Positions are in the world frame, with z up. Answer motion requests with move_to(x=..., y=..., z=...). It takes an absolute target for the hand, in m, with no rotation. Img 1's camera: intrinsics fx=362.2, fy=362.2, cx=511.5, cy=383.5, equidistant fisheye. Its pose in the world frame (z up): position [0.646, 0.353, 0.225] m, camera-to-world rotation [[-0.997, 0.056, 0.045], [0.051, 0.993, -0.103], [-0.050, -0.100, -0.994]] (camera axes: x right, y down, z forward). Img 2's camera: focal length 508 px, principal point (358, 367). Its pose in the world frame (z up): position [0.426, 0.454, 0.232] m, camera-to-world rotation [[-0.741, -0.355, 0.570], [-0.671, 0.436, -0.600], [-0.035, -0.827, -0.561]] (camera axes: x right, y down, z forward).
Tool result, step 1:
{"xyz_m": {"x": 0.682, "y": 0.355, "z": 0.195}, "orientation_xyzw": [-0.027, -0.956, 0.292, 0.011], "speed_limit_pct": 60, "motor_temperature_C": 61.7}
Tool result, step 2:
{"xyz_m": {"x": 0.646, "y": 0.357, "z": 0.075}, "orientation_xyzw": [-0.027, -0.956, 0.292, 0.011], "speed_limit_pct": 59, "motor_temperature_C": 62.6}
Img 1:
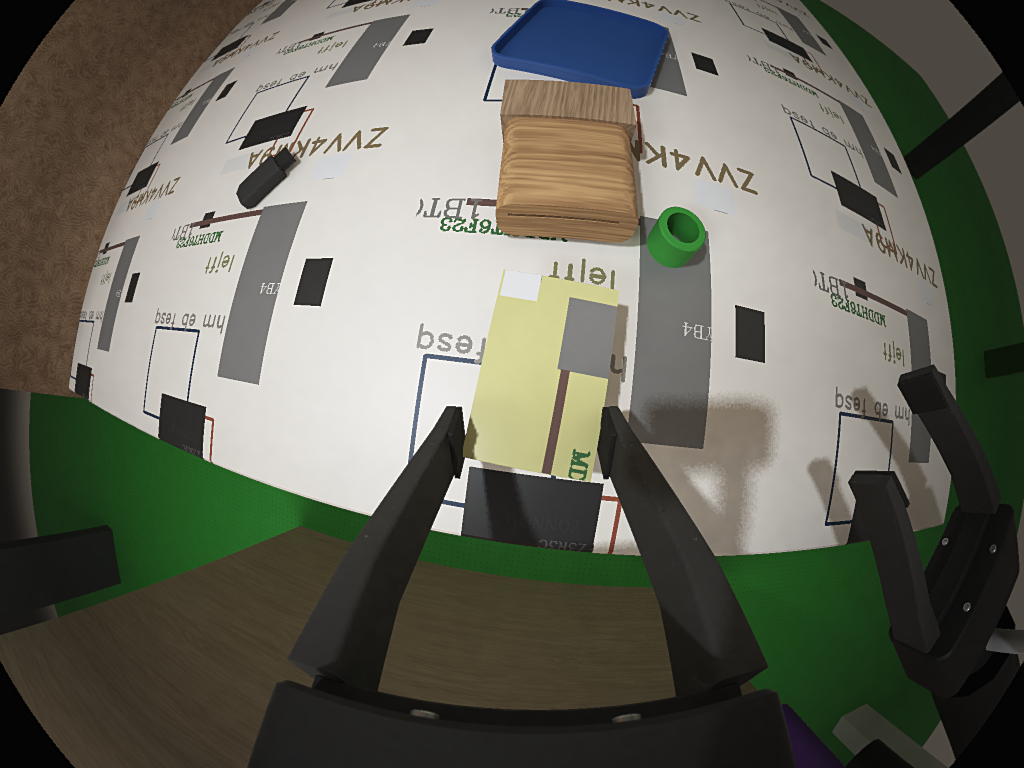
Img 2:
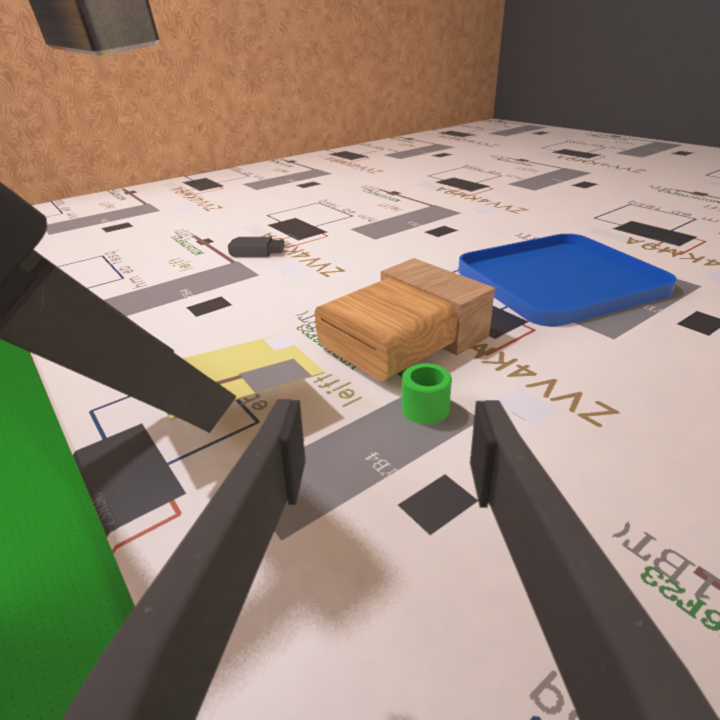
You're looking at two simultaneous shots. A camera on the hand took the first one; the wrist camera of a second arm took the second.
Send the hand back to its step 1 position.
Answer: move_to(x=0.682, y=0.355, z=0.195)

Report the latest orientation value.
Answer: [-0.027, -0.956, 0.292, 0.011]

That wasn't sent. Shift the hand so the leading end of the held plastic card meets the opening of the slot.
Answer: move_to(x=0.641, y=0.323, z=0.074)

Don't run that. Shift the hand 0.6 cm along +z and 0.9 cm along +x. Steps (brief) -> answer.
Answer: Now at {"x": 0.646, "y": 0.357, "z": 0.075}
Move by {"x": 0.009, "y": 0.000, "z": 0.006}
x: 0.646 + 0.009 = 0.655
y: 0.357 + 0.000 = 0.357
z: 0.075 + 0.006 = 0.081
Final answer: move_to(x=0.655, y=0.357, z=0.081)
